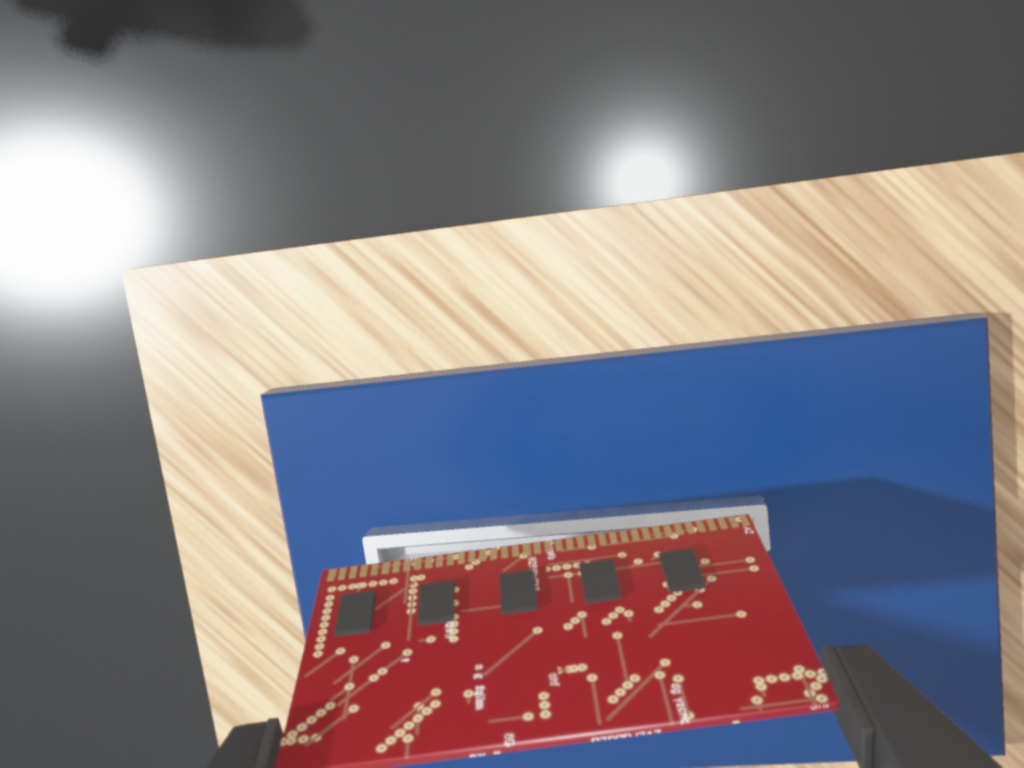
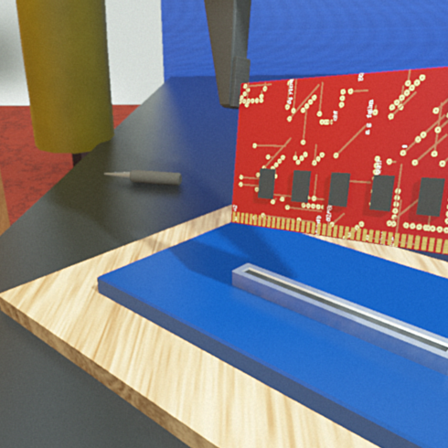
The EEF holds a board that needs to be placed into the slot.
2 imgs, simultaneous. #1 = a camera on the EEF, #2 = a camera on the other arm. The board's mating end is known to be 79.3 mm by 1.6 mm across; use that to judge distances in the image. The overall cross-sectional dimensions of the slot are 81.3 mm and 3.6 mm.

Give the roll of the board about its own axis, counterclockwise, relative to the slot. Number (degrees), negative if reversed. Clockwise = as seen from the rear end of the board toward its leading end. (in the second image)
-1
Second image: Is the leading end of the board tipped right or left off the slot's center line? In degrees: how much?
0°
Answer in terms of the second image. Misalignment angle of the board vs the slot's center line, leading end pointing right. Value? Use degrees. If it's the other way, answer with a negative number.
0
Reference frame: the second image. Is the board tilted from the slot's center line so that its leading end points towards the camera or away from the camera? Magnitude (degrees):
Towards, 16°
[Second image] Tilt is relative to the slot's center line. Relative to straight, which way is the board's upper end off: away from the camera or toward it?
Its upper end is off away from the camera.
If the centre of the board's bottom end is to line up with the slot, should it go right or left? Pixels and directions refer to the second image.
Right
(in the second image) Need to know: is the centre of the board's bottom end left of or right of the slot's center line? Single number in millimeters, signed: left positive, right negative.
4.9
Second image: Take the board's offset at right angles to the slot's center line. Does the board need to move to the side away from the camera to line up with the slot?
Yes
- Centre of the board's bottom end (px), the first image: [535, 545]
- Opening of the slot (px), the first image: [560, 543]
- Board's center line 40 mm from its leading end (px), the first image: [550, 698]
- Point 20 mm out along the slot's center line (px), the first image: [552, 580]
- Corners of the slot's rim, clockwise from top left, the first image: [379, 550], [751, 521], [752, 537], [381, 565]
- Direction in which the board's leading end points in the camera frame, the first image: [-0.04, -0.42, 0.91]
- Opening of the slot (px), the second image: [333, 303]
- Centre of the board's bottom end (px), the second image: [325, 236]
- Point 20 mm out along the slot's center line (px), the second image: [339, 252]
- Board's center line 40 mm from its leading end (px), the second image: [340, 105]
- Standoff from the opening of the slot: 29.8 mm
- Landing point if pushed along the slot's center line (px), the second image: [317, 316]
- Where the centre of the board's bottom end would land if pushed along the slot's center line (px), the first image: [550, 494]
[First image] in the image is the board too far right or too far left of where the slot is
too far left
